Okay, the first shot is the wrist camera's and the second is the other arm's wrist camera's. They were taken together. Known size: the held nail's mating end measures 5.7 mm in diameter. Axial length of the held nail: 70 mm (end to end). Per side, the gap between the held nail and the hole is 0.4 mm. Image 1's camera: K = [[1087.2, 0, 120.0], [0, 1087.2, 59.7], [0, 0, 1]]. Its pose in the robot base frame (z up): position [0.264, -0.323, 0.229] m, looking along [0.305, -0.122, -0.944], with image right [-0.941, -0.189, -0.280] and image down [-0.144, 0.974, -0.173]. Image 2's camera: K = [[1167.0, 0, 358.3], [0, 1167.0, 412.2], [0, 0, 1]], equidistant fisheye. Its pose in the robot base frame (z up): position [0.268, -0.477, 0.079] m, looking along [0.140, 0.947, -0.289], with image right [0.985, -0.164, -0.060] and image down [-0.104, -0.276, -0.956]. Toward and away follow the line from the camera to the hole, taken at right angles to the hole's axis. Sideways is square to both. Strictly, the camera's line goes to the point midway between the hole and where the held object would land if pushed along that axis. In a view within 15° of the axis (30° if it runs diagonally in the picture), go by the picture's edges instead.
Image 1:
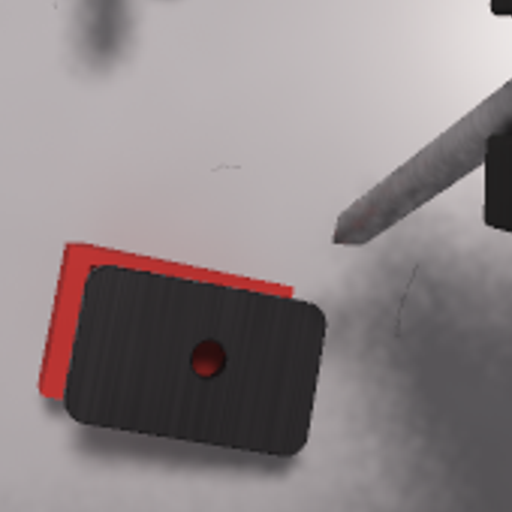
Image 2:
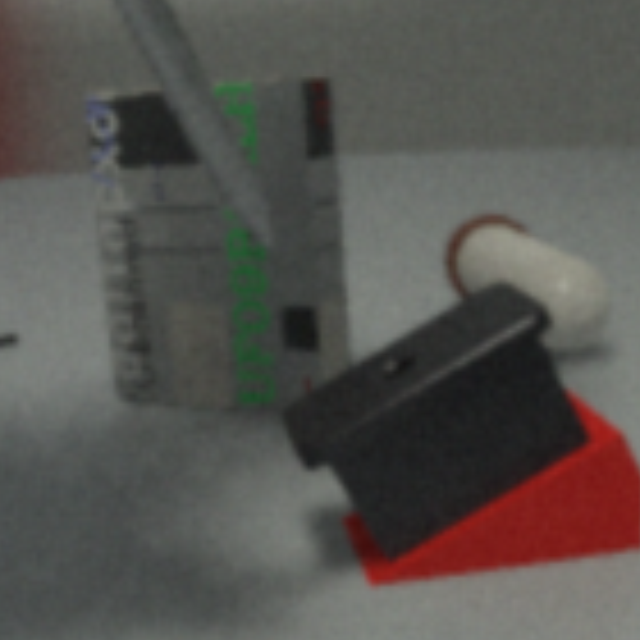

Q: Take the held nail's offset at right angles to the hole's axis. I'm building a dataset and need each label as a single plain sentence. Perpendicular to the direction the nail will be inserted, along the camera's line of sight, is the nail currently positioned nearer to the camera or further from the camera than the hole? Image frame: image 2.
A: It is positioned nearer to the camera.
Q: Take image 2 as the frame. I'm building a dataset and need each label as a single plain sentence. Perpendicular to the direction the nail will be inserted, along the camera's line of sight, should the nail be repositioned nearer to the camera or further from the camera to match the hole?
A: It should be repositioned further from the camera.
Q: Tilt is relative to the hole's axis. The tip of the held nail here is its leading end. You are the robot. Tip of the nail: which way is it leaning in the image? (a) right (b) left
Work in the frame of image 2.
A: b
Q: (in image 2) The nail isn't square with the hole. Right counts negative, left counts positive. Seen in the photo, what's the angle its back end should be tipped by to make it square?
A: 3°
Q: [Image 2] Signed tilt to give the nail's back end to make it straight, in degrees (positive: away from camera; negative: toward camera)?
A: +18°
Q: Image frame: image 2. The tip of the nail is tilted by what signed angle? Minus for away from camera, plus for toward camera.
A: -18°
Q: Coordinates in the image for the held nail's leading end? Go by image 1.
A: [334, 241]
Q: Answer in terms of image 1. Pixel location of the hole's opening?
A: [210, 360]
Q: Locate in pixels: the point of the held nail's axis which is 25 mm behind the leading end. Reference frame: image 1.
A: [400, 193]
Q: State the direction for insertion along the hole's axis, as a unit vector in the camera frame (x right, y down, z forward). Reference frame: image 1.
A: [-0.16, 0.09, 0.98]
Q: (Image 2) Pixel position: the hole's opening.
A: [396, 368]
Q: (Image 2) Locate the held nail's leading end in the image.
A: [272, 250]
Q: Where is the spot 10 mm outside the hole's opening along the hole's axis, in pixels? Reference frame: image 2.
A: [366, 316]
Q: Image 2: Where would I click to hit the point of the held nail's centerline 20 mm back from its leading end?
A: [207, 127]
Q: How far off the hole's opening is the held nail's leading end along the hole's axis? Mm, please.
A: 31 mm
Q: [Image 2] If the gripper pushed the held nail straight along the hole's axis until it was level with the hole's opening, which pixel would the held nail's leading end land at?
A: [385, 438]
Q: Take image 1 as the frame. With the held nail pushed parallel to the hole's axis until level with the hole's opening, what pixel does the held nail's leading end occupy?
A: [274, 229]
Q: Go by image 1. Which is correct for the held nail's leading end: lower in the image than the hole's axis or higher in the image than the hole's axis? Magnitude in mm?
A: 26 mm higher
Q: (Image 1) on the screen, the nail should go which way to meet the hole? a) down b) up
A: a
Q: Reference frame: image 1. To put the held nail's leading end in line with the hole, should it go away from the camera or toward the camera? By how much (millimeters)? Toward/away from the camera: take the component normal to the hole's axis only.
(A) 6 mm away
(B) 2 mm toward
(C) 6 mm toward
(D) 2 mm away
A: B
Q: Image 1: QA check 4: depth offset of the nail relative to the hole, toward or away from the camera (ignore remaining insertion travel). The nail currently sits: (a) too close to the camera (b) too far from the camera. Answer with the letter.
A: b
